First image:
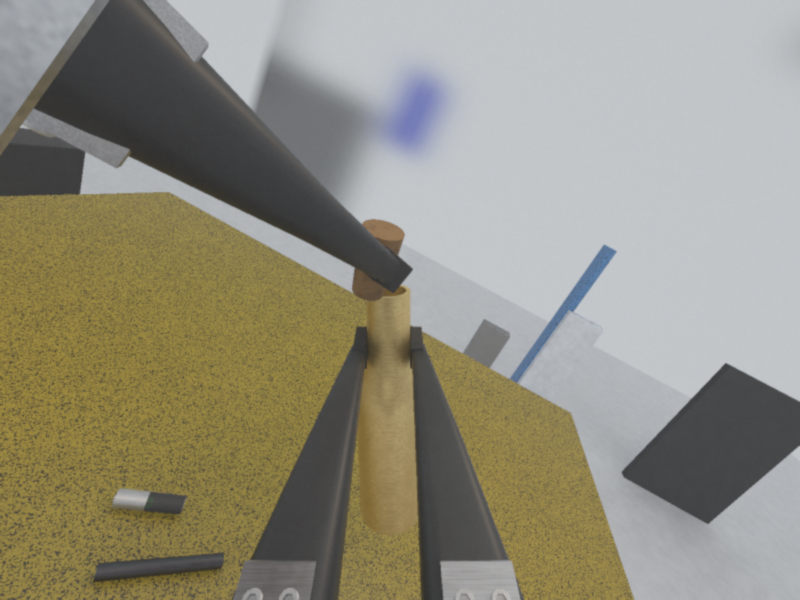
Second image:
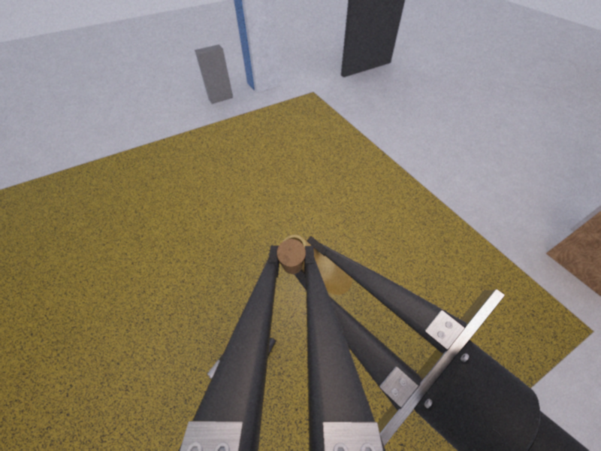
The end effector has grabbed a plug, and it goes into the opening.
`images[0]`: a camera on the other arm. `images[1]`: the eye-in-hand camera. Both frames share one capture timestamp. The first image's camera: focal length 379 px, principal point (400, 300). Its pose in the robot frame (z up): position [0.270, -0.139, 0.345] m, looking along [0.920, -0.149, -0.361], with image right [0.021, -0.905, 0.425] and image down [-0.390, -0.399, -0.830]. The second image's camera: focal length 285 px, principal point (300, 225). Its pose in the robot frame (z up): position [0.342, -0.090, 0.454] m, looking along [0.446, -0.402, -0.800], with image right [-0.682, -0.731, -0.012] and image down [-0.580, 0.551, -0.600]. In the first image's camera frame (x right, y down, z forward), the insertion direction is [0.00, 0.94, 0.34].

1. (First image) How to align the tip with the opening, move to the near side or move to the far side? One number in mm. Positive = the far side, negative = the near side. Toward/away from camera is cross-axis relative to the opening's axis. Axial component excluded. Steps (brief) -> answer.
The first image: tip at (367, 291), opening at (388, 290)
The second image: tip at (292, 264), opening at (292, 248)
Let g be the gap along the axis, d the offset away from the first image's camera, and s the offset to the right in the first image
s ≈ -8.8 mm
In the first image it looks -0.2 mm out along the axis: 0.95 g + 0.32 d + 0.01 s = -0.2
In the second image it looks -6.0 mm out along the axis: 0.47 g + 0.88 d - 0.03 s = -6.0
Solving: g = 2.8 mm, d = -8.6 mm
Answer: 8.6
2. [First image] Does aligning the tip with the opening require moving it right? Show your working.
Tip at (367, 291), opening at (388, 290)
Gap along the axis ≈ 2.7 mm
Pushed straight in, it lands at (367, 297)
Its miss has a component of 20.6 px left
Scale that way ≈ 2.34 px/mm
Offset = 20.6 / 2.34 = 8.8 mm
Answer: yes
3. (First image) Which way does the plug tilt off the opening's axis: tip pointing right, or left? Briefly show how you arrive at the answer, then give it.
Tip at (367, 291)
20 mm back along its center line: (378, 249)
If it were straight, that would be at (366, 243)
The difference has a component of 12.3 px right
At about 2.57 px/mm, that's 12.3 / 2.57 = 4.8 mm
Its rear end leans asin(4.8 / 20) = 14° that way, so its tip points left
Answer: left
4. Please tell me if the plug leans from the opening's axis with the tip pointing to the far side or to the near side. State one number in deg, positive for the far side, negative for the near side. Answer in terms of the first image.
16
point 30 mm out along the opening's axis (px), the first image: (387, 221)
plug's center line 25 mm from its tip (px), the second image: (291, 254)
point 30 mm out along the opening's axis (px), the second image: (273, 234)
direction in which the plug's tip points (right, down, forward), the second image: [0.00, 0.37, 0.93]
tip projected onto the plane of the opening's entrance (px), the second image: (293, 265)
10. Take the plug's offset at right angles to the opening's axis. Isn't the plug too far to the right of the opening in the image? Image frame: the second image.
Yes
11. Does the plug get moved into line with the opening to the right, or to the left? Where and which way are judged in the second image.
left
